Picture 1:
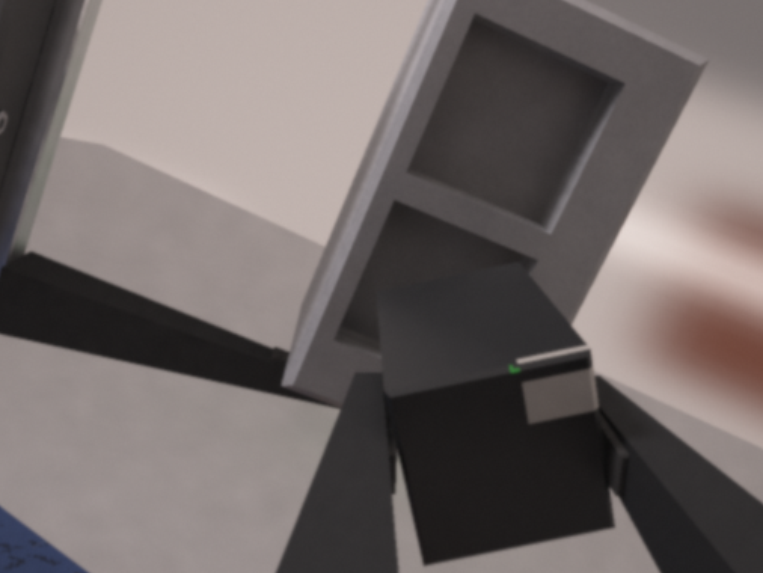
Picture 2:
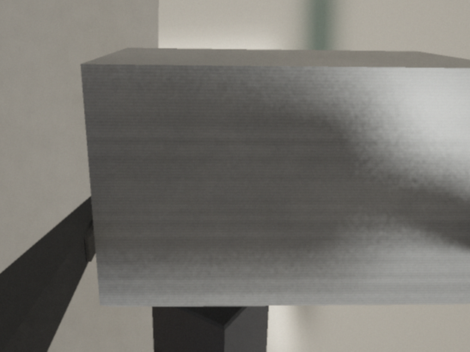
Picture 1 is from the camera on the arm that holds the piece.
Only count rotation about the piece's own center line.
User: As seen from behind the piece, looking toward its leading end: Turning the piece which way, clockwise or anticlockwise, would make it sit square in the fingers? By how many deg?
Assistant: 13 deg clockwise

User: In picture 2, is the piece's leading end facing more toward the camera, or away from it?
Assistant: Toward

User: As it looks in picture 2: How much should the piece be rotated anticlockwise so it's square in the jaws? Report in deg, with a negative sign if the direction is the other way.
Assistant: 13

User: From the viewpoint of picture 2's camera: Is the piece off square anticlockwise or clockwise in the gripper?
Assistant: Clockwise
